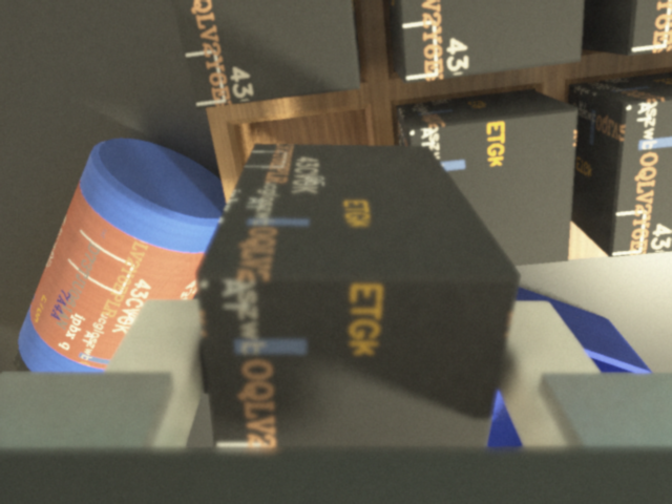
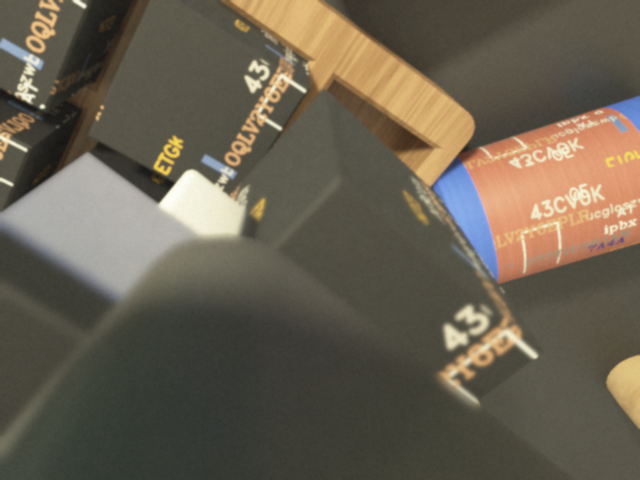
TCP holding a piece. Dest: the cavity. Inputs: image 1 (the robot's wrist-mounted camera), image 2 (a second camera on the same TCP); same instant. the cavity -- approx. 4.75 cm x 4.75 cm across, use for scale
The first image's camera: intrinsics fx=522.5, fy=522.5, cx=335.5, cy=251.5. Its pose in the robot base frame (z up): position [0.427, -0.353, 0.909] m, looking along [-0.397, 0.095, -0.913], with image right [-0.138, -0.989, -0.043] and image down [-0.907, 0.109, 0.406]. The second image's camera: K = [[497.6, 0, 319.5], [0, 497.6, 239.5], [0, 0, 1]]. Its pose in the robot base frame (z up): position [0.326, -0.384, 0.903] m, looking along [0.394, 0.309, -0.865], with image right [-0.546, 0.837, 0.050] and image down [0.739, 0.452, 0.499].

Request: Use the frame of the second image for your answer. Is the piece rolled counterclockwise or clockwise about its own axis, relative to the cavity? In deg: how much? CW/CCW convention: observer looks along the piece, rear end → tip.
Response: 8° clockwise
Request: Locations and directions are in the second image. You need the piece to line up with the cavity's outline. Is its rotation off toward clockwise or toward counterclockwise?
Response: It's off toward clockwise.
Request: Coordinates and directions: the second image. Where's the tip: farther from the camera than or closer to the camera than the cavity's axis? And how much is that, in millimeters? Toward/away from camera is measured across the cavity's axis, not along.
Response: 10 mm closer
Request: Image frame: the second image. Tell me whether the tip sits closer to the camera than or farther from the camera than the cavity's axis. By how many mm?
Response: 10 mm closer
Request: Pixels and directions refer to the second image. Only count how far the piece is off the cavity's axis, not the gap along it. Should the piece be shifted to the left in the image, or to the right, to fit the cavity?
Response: It should be shifted to the right.
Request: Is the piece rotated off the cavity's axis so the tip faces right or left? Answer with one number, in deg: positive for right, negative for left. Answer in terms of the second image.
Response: 1
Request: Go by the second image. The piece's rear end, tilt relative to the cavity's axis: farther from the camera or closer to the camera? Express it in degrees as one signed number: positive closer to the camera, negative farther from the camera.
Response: 4
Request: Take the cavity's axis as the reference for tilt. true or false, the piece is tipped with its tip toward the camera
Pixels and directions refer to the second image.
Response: false
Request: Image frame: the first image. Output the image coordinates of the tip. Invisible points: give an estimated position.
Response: (340, 223)
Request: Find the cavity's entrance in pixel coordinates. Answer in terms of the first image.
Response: (307, 182)
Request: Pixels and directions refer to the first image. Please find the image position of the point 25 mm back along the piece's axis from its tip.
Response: (343, 263)
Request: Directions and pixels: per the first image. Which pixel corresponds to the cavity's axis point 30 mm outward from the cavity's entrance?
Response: (299, 209)
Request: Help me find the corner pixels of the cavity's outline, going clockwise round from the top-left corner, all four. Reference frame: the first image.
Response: (232, 125), (365, 109), (377, 235), (256, 247)
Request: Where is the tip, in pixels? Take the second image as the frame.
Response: (329, 200)
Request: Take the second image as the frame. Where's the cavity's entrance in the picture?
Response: (350, 167)
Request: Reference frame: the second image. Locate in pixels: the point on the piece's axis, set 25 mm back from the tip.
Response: (333, 237)
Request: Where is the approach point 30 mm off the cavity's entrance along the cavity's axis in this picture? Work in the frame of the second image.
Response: (359, 201)
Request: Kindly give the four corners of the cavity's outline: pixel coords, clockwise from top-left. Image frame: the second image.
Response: (334, 80), (436, 150), (362, 240), (265, 184)
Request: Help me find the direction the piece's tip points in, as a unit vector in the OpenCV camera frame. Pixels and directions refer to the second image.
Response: [-0.02, -0.44, 0.90]
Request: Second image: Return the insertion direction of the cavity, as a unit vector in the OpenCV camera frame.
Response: [-0.05, -0.50, 0.87]
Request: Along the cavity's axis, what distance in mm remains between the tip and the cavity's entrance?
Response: 46 mm
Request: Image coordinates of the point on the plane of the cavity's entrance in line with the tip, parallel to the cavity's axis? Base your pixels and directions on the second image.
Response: (321, 148)
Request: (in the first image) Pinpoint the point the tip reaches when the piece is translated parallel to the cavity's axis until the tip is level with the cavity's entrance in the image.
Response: (344, 179)
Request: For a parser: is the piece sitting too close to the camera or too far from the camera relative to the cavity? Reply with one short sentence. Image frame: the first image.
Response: It is too close to the camera.
